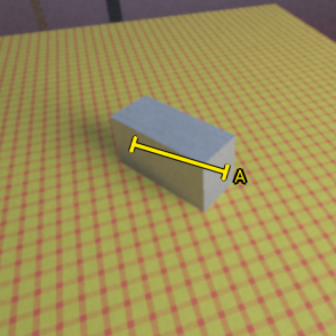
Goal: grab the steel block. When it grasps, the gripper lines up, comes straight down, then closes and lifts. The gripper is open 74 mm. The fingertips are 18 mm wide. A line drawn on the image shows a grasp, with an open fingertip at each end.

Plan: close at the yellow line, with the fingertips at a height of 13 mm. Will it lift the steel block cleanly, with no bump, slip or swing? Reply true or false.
false
